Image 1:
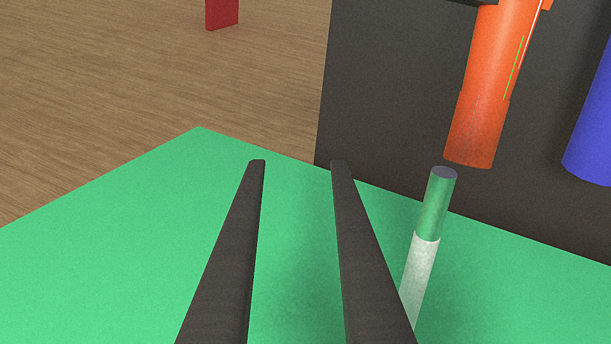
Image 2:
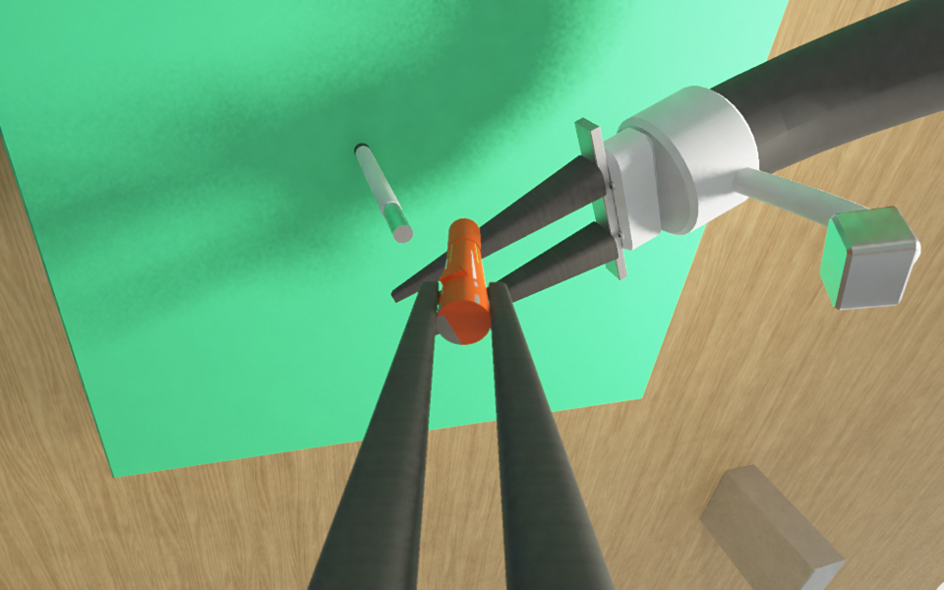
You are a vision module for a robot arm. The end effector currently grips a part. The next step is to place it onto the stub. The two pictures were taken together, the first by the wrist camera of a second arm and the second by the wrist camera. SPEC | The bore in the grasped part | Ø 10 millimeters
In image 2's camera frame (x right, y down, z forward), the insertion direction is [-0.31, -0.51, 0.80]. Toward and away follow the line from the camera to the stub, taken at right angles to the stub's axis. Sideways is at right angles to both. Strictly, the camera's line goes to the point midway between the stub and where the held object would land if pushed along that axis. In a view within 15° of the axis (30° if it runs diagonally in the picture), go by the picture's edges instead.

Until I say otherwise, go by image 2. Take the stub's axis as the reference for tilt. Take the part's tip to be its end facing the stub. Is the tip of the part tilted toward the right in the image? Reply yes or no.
yes
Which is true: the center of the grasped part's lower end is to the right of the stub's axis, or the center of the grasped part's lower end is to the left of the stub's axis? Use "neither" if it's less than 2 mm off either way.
Right
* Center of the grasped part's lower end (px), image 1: (466, 162)
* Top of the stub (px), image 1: (444, 172)
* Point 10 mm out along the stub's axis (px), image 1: (451, 147)
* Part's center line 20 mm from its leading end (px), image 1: (484, 95)
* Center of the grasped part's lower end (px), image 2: (464, 232)
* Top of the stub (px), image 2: (403, 234)
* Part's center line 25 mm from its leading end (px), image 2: (463, 259)
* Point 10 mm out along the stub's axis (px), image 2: (408, 243)
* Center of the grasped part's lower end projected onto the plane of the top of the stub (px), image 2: (453, 217)
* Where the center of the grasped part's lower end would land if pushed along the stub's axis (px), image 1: (452, 210)
